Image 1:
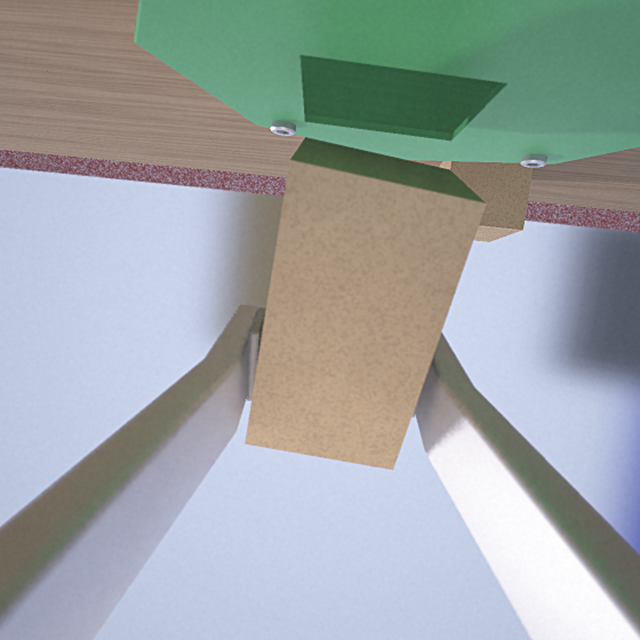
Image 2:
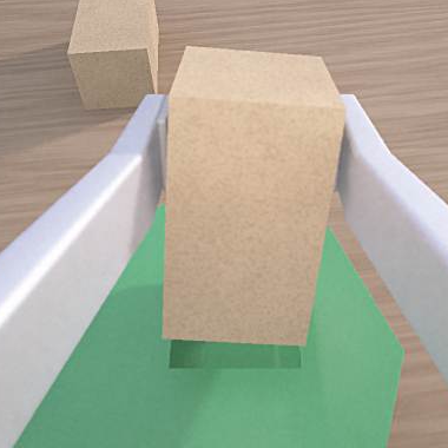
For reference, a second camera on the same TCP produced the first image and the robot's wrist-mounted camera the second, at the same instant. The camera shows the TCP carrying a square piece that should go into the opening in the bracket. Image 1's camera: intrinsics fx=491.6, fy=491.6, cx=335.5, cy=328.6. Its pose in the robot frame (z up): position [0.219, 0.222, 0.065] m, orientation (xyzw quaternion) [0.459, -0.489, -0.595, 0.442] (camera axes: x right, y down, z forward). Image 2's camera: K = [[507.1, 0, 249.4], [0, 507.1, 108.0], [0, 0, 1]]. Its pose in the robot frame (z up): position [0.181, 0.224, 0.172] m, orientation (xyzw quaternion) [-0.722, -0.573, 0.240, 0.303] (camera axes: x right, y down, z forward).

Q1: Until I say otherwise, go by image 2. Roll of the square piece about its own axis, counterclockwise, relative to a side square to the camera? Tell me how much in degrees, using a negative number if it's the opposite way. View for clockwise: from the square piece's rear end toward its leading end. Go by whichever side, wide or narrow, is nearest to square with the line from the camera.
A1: 3

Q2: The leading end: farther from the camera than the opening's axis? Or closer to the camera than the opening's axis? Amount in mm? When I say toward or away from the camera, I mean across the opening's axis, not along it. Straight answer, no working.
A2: Closer, 1.9 mm

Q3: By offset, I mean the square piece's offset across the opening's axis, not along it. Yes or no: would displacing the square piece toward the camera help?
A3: No

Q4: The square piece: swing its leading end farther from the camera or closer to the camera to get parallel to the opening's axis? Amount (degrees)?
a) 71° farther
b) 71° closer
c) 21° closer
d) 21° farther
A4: d

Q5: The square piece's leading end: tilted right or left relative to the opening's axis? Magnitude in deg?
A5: Left, 6°

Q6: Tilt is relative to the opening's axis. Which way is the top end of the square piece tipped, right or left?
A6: It's tipped right.
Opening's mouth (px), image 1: (389, 105)
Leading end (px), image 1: (383, 165)
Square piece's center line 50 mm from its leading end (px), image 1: (332, 372)
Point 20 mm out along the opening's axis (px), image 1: (377, 206)
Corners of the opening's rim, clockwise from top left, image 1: (299, 54), (508, 83), (451, 141), (304, 121)
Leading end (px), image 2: (235, 290)
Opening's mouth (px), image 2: (235, 303)
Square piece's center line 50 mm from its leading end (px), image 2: (251, 122)
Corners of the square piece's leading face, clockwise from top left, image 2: (178, 246), (292, 253), (305, 346), (162, 338)
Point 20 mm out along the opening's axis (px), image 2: (234, 269)
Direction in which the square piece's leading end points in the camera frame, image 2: [-0.09, 0.92, 0.39]
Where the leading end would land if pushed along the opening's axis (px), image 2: (235, 310)
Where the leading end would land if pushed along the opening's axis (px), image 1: (390, 102)

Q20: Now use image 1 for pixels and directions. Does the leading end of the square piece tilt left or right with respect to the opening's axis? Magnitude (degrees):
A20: Right, 7°

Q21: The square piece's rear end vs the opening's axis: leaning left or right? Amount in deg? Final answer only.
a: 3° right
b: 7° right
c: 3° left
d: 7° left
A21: d
